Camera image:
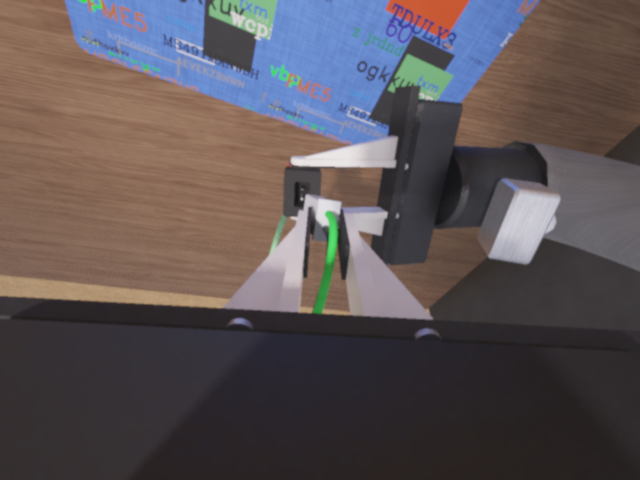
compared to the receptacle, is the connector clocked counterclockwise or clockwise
clockwise
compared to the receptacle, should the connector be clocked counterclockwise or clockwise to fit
counterclockwise
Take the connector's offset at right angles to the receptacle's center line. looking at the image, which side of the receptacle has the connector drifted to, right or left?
right
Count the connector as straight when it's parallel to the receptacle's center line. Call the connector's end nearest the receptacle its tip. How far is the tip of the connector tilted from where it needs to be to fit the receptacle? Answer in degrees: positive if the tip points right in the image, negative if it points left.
-10.3°
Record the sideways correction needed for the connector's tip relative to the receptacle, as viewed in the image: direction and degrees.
Right, 10.3°
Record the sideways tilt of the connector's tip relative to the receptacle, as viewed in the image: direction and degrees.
Left, 10.3°
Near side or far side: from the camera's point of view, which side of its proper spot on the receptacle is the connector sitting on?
Near side
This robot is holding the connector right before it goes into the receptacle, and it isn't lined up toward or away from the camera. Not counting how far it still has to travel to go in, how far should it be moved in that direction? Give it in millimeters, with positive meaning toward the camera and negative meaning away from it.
-1.0 mm
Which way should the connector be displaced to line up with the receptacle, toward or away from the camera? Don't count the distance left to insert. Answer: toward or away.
away
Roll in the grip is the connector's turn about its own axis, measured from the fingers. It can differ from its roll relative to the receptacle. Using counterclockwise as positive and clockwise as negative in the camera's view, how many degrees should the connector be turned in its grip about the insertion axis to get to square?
+5.0°
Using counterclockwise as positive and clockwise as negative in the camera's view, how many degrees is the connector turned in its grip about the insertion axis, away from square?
-5.0°
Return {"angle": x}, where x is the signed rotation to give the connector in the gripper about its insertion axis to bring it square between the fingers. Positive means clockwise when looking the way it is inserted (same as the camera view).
{"angle": -5.0}
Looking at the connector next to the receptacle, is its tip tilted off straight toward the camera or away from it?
Its tip is tilted off away from the camera.
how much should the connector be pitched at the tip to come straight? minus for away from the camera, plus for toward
+9.3°
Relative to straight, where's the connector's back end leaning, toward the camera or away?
It's leaning toward the camera.
